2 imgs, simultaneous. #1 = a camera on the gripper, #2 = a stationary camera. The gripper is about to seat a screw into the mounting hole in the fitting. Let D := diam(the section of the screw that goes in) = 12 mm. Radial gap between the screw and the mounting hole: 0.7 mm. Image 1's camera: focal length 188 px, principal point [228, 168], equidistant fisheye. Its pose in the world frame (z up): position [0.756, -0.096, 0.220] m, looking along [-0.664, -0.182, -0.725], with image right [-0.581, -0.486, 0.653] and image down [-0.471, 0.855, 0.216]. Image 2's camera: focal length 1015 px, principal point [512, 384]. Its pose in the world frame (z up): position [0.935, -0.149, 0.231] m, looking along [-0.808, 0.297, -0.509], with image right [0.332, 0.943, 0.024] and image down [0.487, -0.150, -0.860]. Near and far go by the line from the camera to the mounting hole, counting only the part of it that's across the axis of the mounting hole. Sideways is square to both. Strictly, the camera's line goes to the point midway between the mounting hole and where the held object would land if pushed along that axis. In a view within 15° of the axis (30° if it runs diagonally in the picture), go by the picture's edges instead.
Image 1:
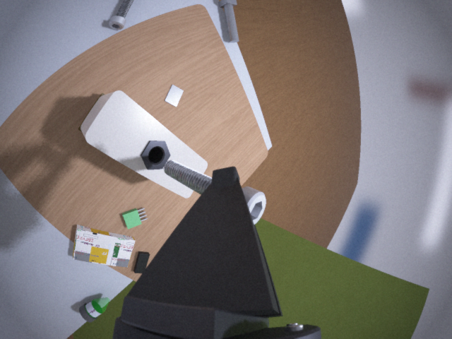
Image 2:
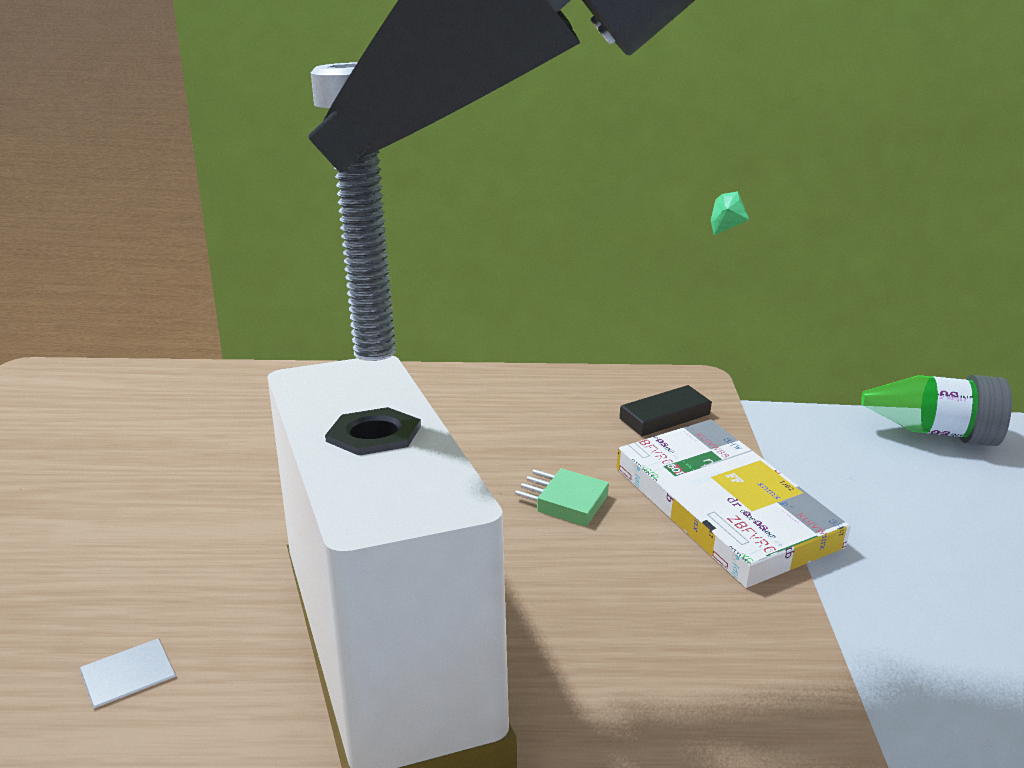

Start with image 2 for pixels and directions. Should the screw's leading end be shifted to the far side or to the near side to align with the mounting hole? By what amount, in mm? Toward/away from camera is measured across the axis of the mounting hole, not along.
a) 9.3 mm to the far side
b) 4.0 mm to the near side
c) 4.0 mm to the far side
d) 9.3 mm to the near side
b
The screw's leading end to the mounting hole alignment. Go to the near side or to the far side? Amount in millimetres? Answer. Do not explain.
Near side, 4.0 mm
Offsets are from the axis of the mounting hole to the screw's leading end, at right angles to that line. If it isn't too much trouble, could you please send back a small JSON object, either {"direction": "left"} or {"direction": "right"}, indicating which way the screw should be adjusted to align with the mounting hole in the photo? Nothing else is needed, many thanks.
{"direction": "left"}
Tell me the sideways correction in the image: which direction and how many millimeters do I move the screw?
Left, 2.1 mm
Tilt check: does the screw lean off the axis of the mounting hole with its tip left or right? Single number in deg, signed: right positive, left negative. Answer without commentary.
1
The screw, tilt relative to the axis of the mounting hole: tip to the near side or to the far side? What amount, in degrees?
0°
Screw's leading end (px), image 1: [170, 167]
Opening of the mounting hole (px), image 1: [156, 155]
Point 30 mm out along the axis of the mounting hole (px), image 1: [175, 165]
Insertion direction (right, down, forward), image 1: [-0.73, -0.28, 0.63]
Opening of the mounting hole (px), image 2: [373, 426]
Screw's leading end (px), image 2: [375, 353]
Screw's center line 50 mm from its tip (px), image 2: [358, 172]
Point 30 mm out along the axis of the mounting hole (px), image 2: [365, 325]
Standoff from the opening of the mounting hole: 20.2 mm
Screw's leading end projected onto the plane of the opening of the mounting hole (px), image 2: [380, 420]
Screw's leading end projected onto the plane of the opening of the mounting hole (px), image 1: [157, 160]
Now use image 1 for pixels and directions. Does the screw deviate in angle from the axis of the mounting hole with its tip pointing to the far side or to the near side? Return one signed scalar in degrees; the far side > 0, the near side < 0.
0
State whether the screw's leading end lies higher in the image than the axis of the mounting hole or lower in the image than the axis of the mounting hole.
Lower
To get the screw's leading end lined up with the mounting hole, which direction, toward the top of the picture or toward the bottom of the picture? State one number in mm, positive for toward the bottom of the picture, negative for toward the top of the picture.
-3.1
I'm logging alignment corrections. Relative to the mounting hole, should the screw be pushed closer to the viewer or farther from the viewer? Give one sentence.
It should be pushed closer to the viewer.
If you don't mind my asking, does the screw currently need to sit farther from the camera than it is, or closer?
closer
